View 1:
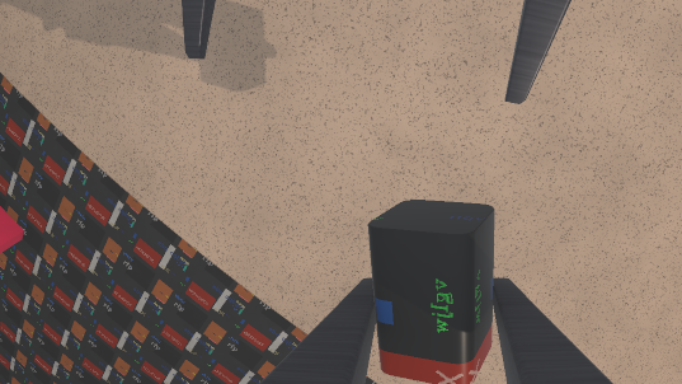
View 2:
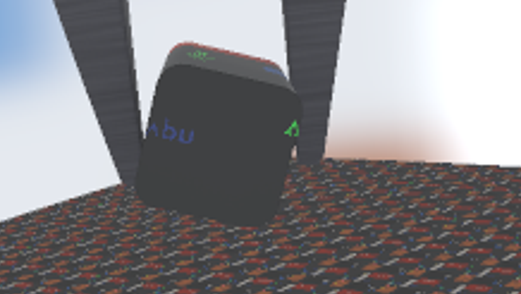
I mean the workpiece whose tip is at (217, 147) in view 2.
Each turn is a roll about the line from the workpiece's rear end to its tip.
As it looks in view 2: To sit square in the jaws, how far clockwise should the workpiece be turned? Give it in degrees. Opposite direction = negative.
-20.0
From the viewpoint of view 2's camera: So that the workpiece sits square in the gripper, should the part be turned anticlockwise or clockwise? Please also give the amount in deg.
Anticlockwise, 20.0°
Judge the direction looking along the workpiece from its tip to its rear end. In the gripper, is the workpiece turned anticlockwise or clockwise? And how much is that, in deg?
Clockwise, 20.0°
